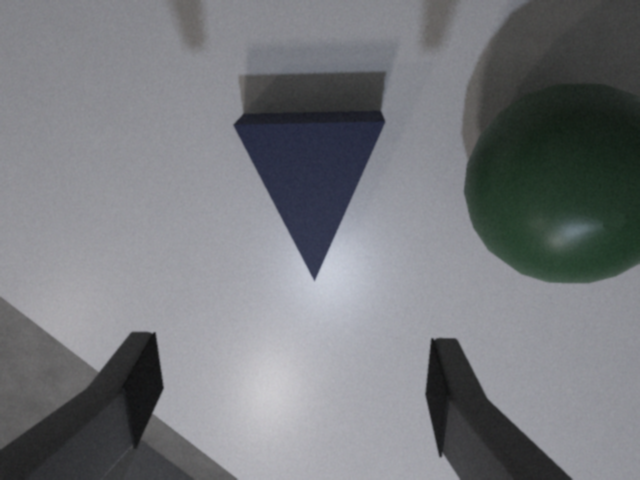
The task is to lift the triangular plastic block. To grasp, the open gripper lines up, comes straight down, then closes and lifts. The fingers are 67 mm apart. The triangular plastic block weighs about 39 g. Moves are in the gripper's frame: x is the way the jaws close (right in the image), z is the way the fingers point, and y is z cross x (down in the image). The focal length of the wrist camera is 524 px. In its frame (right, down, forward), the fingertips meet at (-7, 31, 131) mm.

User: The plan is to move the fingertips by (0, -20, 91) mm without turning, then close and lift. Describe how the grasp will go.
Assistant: It's held firmly, and lifts cleanly.

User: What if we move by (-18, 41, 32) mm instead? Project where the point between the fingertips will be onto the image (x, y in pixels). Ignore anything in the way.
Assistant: (250, 405)

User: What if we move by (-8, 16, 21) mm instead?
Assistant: (273, 363)

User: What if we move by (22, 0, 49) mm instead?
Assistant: (371, 275)

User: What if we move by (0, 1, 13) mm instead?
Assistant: (297, 338)
